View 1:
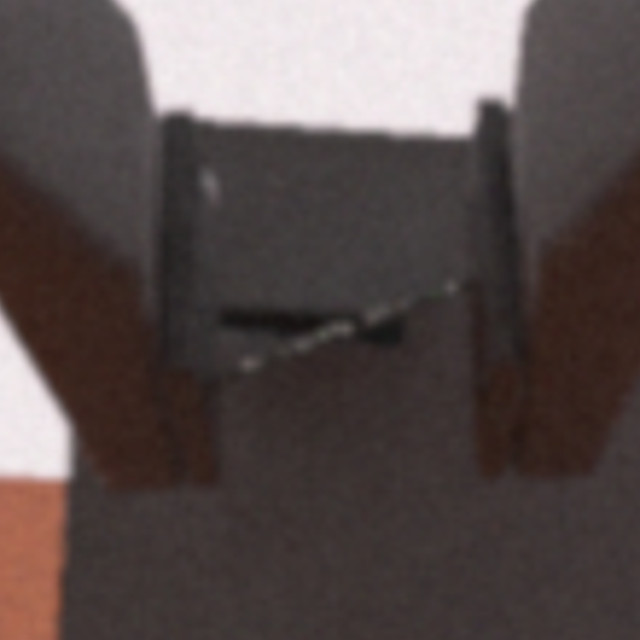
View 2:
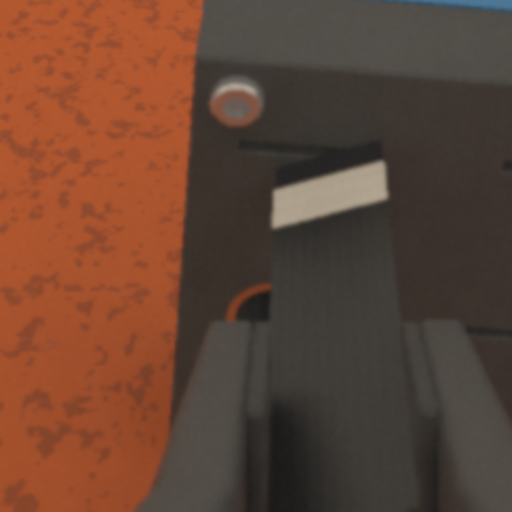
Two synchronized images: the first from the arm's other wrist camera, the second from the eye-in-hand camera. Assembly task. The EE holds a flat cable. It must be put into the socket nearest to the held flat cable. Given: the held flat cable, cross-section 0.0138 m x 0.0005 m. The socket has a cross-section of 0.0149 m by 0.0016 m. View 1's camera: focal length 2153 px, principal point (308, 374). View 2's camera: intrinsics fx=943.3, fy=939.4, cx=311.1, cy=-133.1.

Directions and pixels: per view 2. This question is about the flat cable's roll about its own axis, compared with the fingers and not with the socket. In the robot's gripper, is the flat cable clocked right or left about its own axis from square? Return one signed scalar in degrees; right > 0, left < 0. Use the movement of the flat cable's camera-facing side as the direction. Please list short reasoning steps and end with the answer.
Across its tip, its midline runs from (276, 168) to (379, 140)
Square in the fingers, that would run from (273, 155) to (382, 154)
So it's rolled about 19° left
=> -19
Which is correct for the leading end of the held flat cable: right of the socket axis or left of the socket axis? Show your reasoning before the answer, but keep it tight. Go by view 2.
Tip at (327, 154), socket at (297, 150)
Gap along the axis ≈ 0.1 mm
Pushed straight in, it lands at (327, 154)
Its miss has a component of 30.5 px right
Scale that way ≈ 8.01 px/mm
Offset = 30.5 / 8.01 = 3.8 mm
=> Right
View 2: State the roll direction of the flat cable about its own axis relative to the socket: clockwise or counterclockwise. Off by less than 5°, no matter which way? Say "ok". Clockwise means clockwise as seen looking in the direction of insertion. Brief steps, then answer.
Across its tip, its midline runs from (276, 168) to (379, 140)
Matched to the socket, that would run from (273, 150) to (381, 159)
So it's rolled about 25° counterclockwise
=> Counterclockwise
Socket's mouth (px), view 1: (285, 324)
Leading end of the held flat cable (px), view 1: (344, 330)
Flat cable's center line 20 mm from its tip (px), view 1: (343, 332)
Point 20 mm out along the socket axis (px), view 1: (273, 325)
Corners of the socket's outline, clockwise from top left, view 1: (170, 304), (402, 320), (400, 344), (168, 328)
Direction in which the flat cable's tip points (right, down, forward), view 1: [0.02, -0.03, 1.00]
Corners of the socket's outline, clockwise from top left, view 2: (238, 141), (357, 150), (356, 160), (237, 151)
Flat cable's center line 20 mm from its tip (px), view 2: (332, 284)
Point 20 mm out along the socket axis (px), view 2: (296, 280)
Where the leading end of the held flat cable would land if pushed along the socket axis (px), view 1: (344, 330)
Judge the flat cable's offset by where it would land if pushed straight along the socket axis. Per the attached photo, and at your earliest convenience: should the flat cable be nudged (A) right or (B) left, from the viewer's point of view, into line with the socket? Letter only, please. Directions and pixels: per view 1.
B
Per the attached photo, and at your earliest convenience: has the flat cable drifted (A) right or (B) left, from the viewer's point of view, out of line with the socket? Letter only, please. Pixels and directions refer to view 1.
A
